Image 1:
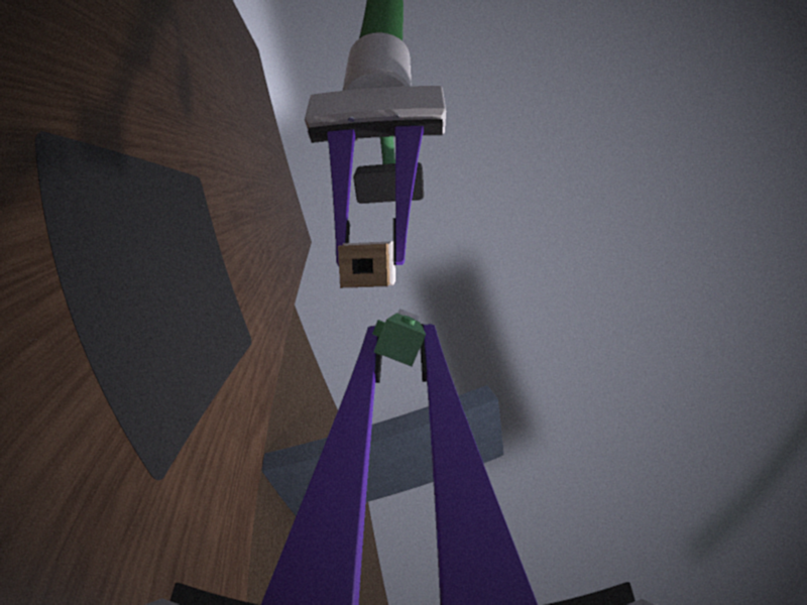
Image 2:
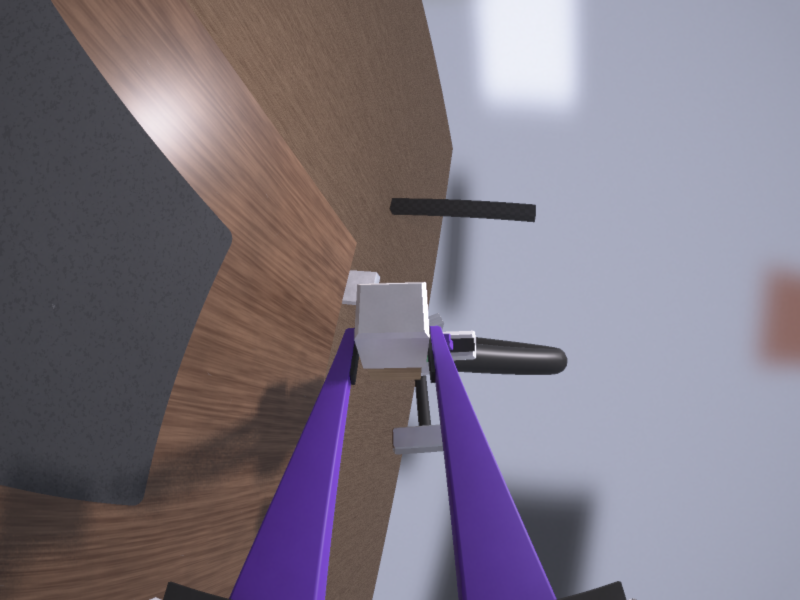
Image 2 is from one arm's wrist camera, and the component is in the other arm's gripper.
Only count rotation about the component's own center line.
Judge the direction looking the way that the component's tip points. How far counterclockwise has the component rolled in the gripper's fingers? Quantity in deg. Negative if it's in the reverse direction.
-23

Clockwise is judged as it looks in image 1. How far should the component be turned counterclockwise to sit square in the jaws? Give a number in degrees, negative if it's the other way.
23
